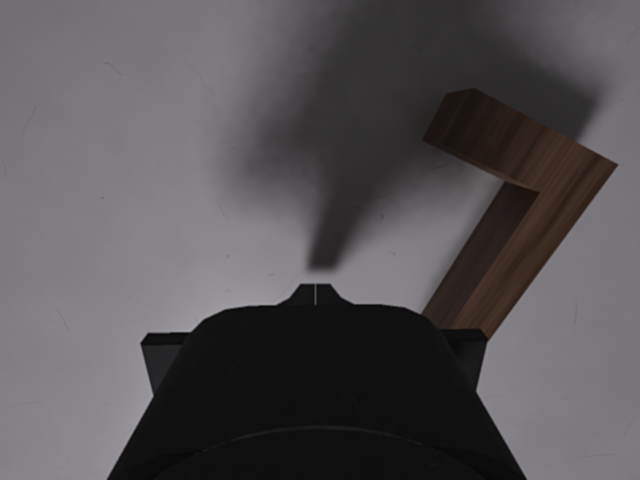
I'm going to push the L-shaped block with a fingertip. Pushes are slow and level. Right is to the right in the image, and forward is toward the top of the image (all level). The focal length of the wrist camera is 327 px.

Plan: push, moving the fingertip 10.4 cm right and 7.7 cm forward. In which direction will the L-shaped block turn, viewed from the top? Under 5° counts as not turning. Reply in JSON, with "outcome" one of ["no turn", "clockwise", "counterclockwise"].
{"outcome": "clockwise"}

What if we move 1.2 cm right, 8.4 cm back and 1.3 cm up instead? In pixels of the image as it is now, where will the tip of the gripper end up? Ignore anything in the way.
[339, 448]

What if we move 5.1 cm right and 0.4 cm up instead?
[429, 292]
